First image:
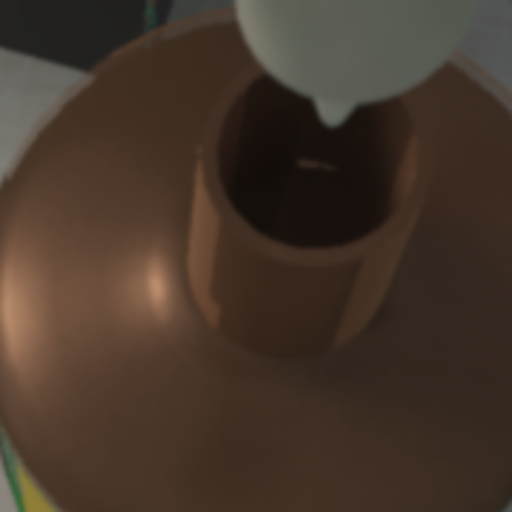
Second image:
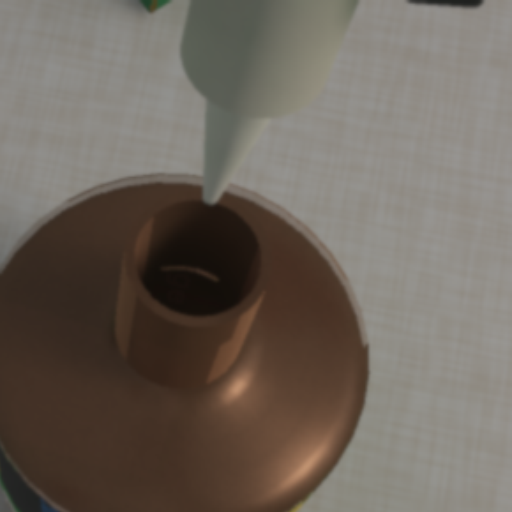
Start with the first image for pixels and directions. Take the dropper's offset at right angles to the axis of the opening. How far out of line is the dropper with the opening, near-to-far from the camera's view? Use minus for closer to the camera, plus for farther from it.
-2.0 mm

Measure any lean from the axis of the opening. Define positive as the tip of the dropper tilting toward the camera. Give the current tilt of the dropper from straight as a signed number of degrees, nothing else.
-7

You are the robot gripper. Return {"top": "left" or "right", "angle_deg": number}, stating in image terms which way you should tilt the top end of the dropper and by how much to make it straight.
{"top": "right", "angle_deg": 2}

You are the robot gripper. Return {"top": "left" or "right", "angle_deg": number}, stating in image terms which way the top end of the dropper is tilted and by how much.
{"top": "left", "angle_deg": 2}

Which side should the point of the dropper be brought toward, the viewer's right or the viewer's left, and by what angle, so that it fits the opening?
The viewer's left, 2°
